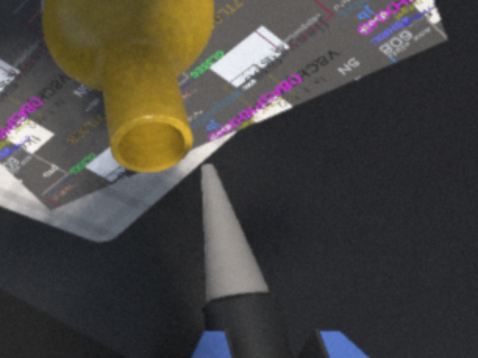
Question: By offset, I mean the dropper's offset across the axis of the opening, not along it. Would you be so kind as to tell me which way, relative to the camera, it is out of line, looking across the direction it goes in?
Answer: Toward the camera
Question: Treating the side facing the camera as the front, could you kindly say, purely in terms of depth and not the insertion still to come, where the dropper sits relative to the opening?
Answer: In front of it
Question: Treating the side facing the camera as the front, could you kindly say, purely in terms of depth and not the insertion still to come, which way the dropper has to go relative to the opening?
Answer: Toward the back
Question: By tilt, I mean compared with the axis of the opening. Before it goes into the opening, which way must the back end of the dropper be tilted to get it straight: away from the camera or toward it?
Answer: The back end must be tilted 22° toward the camera.
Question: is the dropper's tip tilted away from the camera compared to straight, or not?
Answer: no
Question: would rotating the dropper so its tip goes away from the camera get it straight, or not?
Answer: yes
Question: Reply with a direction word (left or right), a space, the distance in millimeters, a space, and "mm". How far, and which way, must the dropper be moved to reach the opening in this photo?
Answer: left 11.2 mm
